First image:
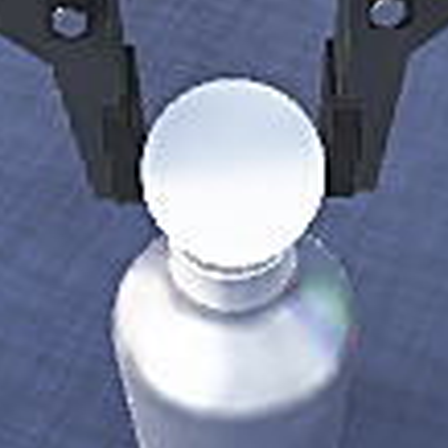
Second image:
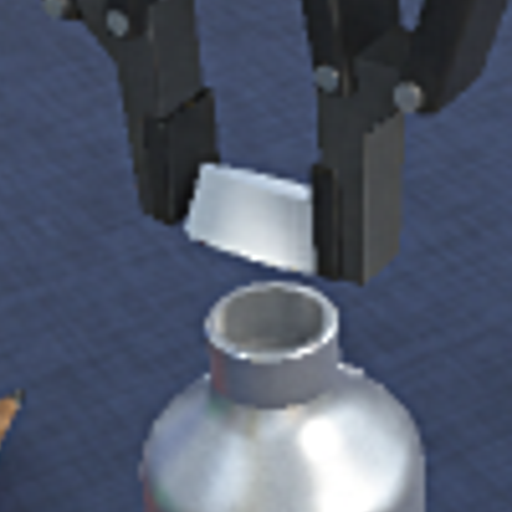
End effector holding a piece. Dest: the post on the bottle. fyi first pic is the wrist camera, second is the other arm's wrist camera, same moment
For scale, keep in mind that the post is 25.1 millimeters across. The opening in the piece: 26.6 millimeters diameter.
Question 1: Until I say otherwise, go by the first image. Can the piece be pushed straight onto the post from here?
No. Tilt the piece's rear end 32° away from the viewer, pivoting on its leading end. Move the piece 0.7 mm to the left and 0.9 mm away from the viewer. Then slide it straight on.

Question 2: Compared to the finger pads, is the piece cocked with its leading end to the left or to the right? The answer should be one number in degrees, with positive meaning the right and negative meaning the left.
1
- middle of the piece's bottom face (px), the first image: [234, 181]
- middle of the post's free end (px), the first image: [231, 225]
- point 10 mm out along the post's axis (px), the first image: [230, 192]
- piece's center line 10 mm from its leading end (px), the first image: [233, 173]
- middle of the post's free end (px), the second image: [271, 318]
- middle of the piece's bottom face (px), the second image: [266, 253]
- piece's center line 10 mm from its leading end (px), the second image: [280, 201]
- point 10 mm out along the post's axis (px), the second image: [267, 274]
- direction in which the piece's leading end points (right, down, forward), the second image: [-0.26, 0.96, 0.10]
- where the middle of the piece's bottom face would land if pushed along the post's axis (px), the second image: [270, 315]
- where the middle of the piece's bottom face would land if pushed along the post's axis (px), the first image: [235, 228]

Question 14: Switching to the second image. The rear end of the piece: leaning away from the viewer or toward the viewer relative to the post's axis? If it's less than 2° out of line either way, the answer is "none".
away

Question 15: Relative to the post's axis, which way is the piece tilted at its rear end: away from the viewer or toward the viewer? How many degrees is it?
away, 26°
